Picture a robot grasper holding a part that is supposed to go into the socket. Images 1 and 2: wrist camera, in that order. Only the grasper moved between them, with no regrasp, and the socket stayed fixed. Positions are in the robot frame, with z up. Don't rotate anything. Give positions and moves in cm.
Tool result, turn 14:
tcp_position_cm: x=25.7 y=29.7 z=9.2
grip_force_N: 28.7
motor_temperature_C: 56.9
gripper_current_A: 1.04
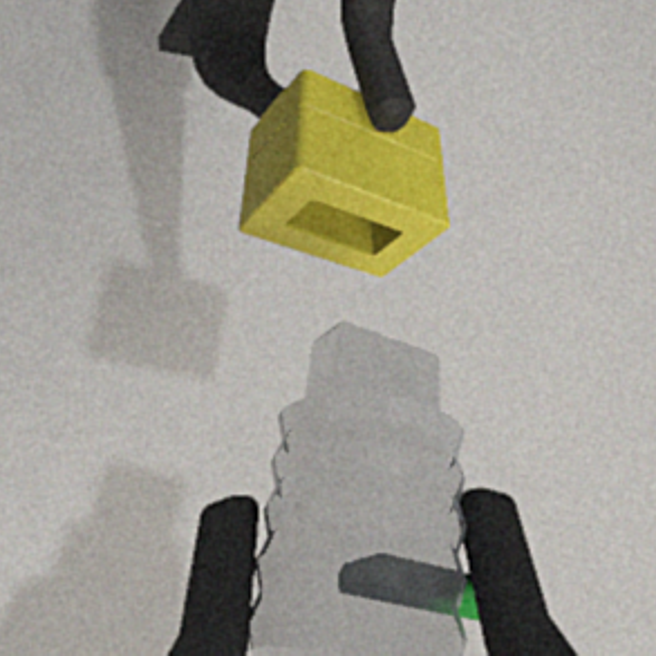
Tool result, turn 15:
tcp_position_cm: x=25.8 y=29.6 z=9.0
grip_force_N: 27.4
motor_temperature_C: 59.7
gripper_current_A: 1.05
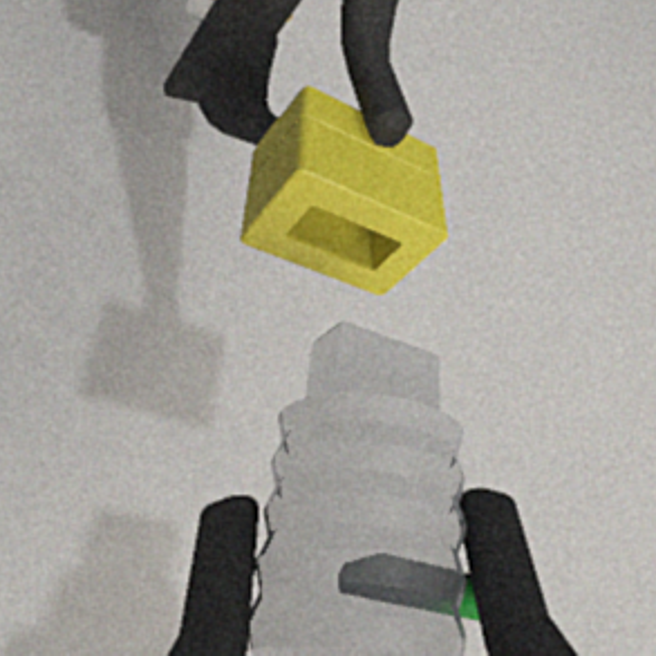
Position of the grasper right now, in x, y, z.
x=25.8 y=29.6 z=9.0

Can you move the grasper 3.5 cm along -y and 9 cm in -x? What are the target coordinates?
x=16.8 y=26.1 z=9.0
